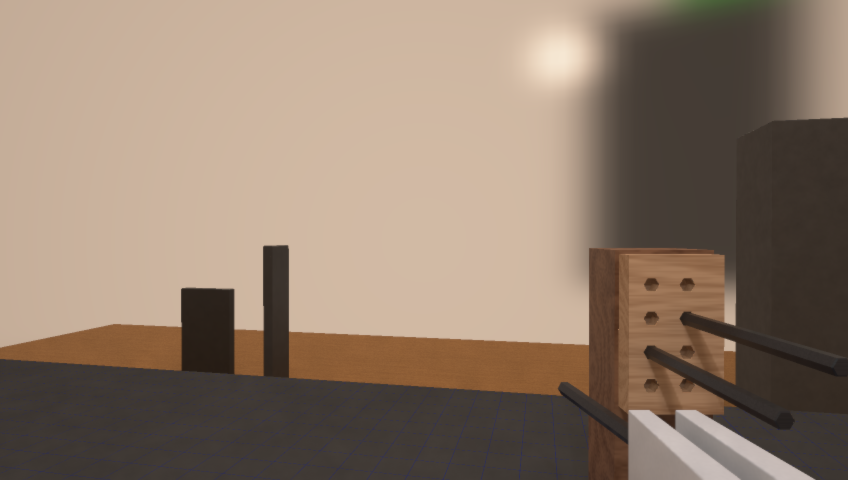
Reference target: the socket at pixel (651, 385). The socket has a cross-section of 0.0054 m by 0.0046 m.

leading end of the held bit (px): (563, 387)

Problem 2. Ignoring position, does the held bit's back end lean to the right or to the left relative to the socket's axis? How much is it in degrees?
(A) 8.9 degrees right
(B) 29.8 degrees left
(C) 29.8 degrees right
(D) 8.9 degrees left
A

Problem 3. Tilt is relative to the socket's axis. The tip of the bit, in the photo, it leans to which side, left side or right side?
left
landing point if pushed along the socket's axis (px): (561, 385)
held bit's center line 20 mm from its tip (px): (591, 407)

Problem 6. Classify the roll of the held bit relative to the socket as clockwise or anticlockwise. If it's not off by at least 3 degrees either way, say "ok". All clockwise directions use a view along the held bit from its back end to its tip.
ok
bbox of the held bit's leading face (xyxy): [557, 381, 569, 393]

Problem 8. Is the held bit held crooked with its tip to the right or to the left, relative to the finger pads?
left
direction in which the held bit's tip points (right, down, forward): [-0.16, -0.02, 0.99]
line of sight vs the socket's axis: 27.8 degrees

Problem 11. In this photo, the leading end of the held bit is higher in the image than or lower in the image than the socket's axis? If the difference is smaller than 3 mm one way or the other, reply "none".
none

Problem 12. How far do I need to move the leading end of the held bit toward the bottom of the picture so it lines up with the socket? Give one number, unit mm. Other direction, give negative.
+0.1
